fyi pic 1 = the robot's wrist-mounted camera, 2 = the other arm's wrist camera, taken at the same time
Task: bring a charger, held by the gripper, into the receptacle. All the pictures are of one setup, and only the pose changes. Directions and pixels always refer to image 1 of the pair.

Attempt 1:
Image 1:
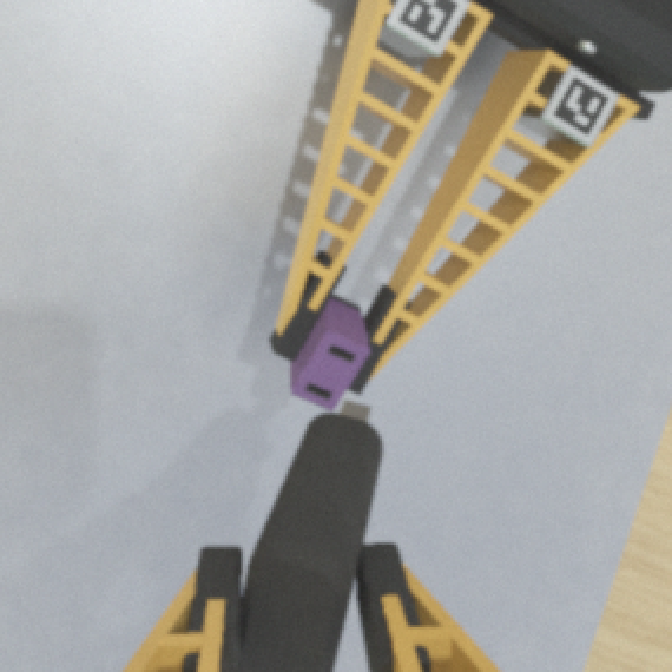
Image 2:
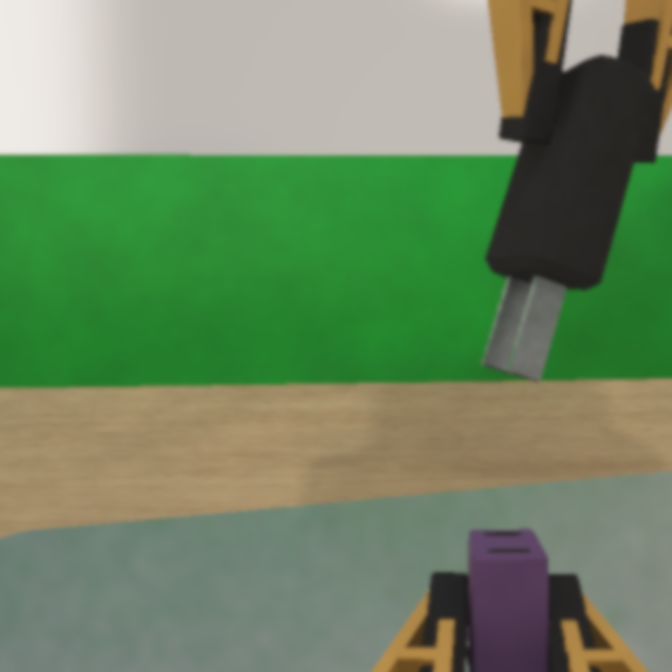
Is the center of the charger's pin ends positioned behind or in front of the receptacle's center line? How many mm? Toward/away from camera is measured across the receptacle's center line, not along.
in front, 5 mm
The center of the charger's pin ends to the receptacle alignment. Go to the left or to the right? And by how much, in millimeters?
left, 4 mm

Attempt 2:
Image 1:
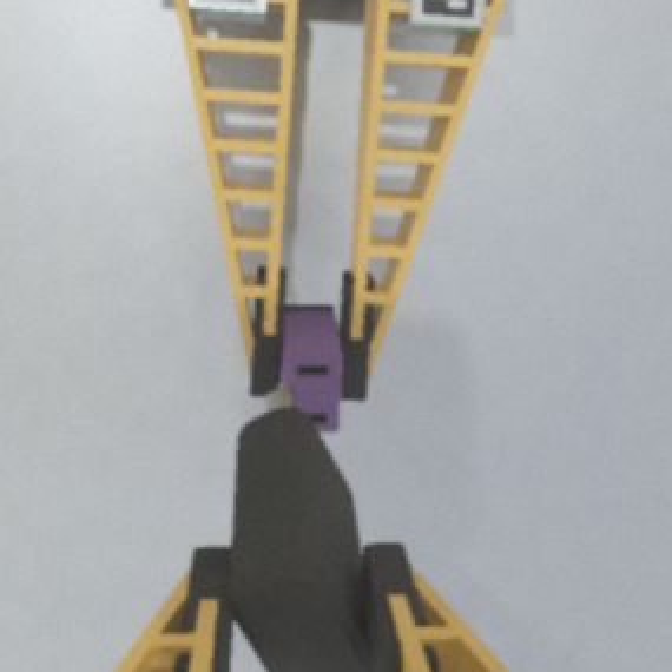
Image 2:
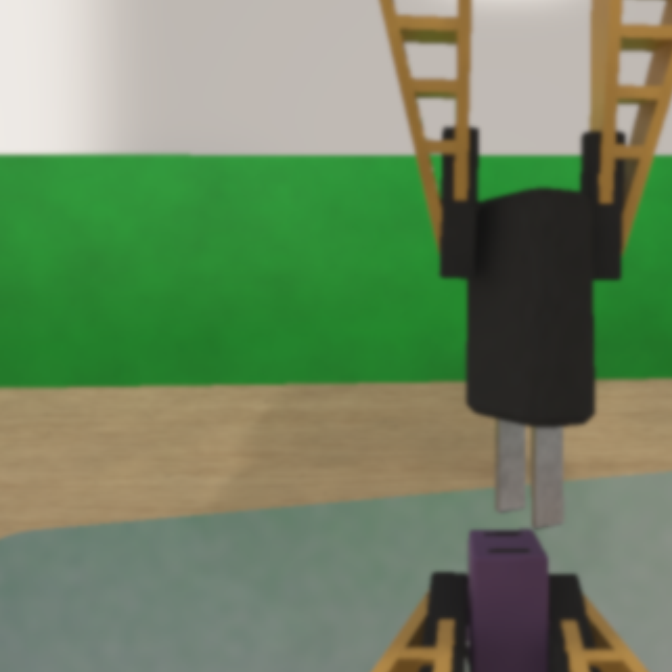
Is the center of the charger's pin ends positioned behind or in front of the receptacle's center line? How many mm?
behind, 2 mm
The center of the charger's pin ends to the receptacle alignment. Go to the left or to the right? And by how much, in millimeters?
right, 5 mm

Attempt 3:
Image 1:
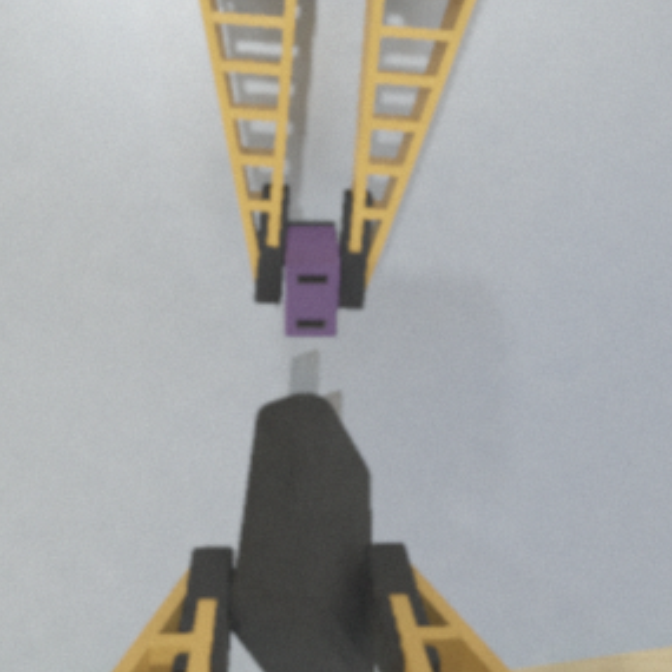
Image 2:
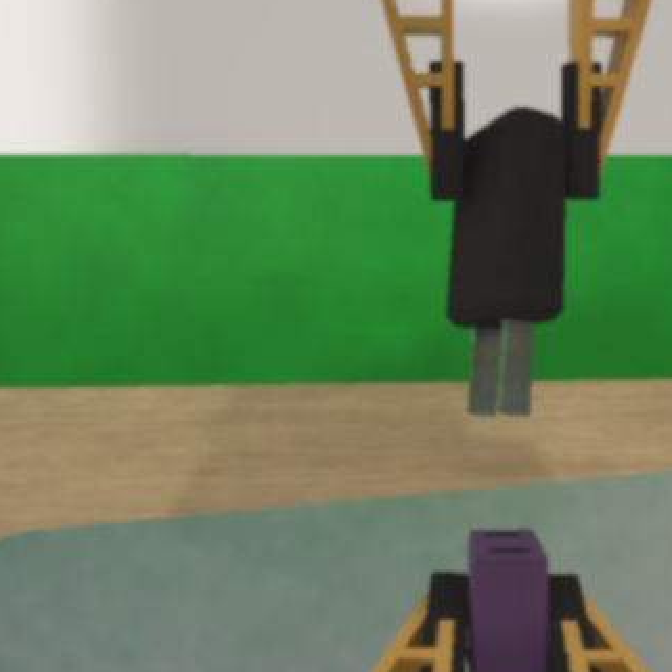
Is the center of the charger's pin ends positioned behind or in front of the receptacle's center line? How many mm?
behind, 4 mm
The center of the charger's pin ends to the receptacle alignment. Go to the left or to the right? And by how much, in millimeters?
left, 1 mm

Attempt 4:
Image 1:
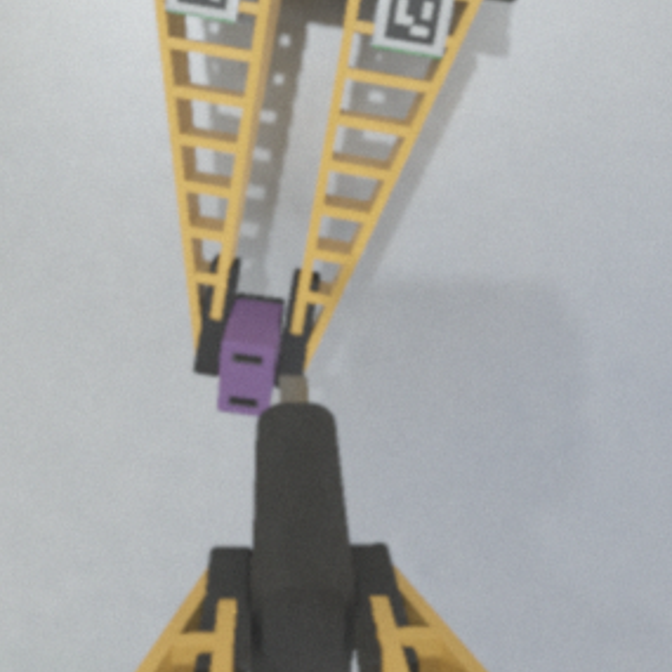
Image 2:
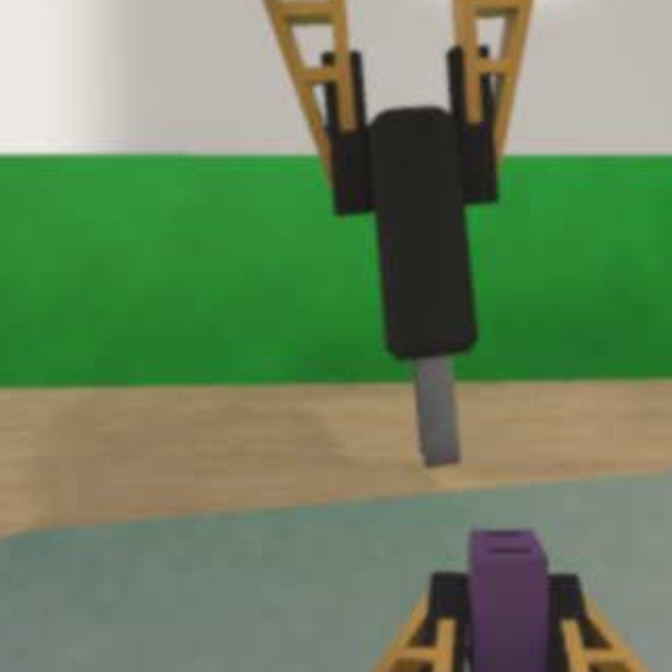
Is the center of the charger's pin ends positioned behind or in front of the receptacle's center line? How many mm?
in front, 9 mm
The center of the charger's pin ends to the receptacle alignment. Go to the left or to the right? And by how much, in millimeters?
left, 12 mm
